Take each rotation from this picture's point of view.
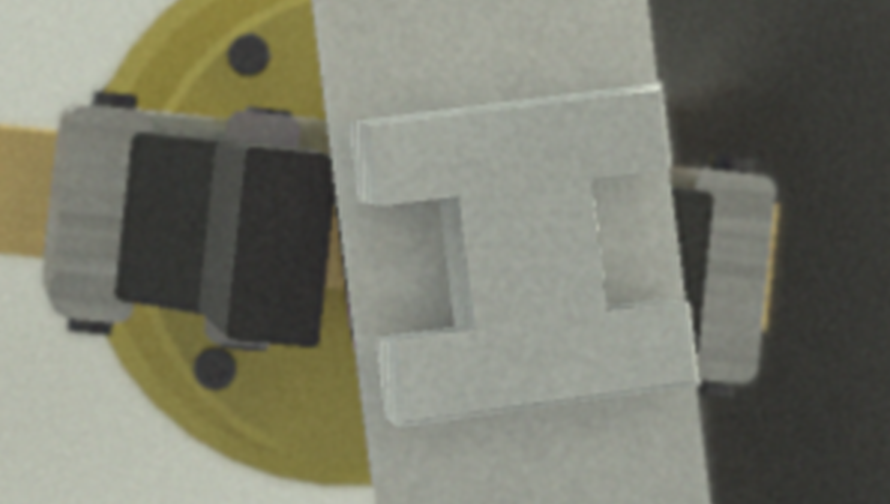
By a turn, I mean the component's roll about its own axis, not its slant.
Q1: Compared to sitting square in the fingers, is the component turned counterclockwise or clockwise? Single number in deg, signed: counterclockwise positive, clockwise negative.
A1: 13
